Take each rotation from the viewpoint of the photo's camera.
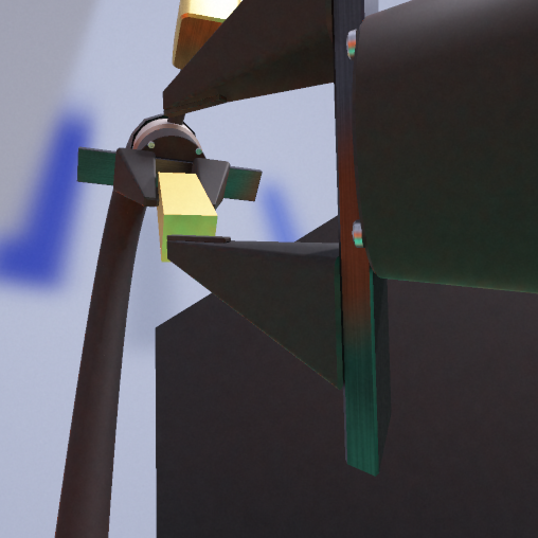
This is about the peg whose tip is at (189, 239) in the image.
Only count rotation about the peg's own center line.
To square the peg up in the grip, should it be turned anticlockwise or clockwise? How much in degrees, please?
5° clockwise

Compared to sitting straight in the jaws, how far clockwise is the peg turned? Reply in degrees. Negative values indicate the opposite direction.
-5
